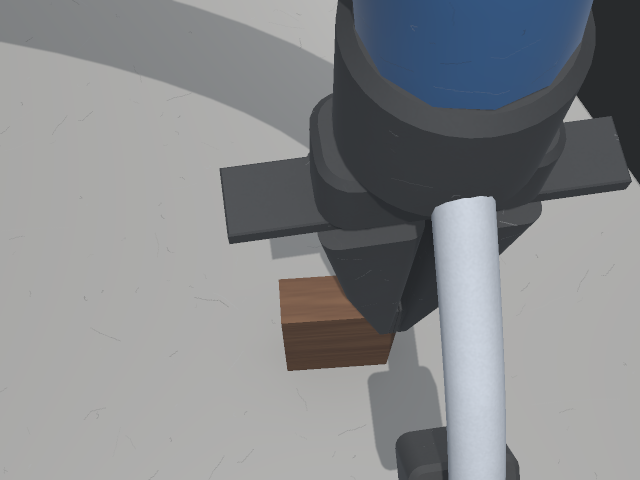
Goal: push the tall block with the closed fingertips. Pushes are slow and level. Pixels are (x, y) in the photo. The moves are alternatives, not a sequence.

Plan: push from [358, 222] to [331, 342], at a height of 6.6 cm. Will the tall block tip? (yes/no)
yes

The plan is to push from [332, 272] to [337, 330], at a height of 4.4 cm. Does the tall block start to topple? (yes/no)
yes

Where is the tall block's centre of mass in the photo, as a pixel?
[337, 325]
